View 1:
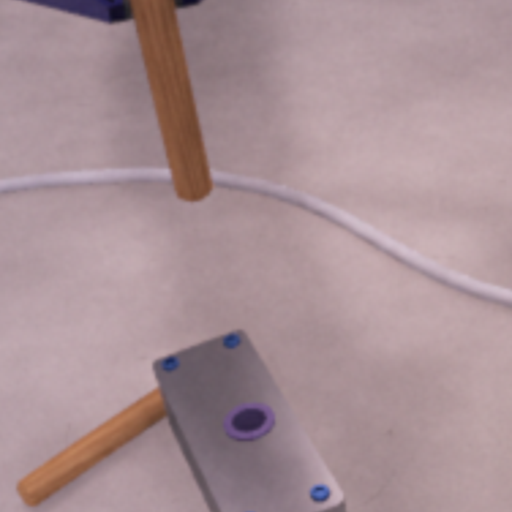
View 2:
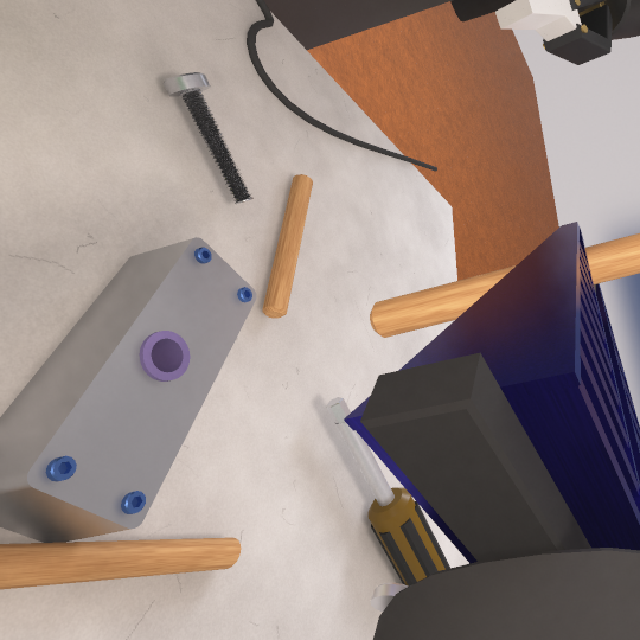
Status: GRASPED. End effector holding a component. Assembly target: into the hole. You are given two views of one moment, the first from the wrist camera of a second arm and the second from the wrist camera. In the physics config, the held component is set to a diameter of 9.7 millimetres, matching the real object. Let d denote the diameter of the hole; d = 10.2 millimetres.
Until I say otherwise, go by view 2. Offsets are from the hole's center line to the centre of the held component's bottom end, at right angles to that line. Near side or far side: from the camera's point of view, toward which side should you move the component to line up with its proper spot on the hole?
Far side
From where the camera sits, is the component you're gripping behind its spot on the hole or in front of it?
In front
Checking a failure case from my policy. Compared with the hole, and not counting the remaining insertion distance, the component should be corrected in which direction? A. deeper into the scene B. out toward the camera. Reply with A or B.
A
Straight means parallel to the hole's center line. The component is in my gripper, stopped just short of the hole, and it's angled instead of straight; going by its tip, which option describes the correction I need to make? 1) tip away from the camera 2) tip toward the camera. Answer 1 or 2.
1
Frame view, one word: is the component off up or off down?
down
